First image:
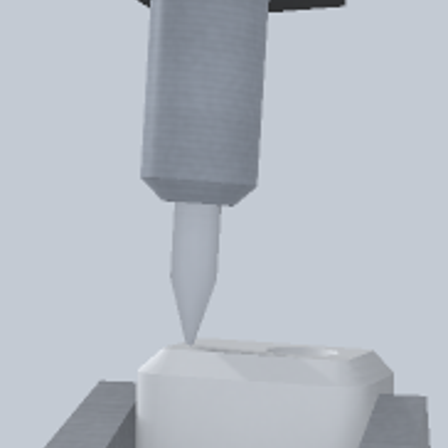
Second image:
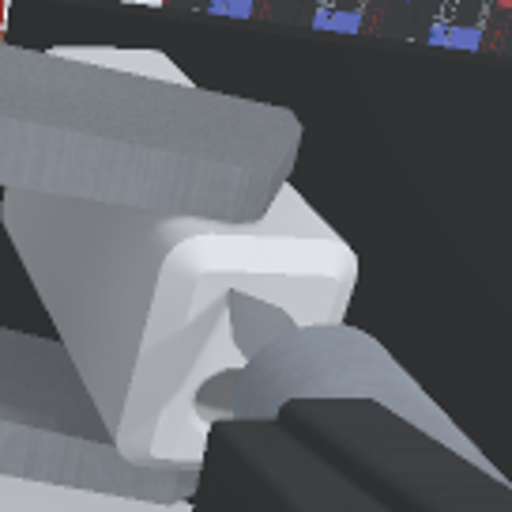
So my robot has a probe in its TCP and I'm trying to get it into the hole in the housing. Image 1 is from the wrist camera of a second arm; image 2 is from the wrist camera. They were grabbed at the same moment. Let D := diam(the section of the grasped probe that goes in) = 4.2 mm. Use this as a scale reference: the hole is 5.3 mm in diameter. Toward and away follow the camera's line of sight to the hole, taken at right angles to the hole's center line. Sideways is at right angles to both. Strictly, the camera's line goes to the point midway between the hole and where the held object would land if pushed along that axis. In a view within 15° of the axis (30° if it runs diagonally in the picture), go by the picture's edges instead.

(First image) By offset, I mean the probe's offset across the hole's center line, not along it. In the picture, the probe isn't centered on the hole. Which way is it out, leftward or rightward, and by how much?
Leftward, 10 mm
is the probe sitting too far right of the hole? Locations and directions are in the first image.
no
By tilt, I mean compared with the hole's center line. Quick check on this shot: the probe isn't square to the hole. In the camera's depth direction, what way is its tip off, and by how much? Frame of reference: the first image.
Toward the camera, 1.8°
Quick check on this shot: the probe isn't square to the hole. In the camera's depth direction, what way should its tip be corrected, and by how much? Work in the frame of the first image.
Away from the camera, 1.8°
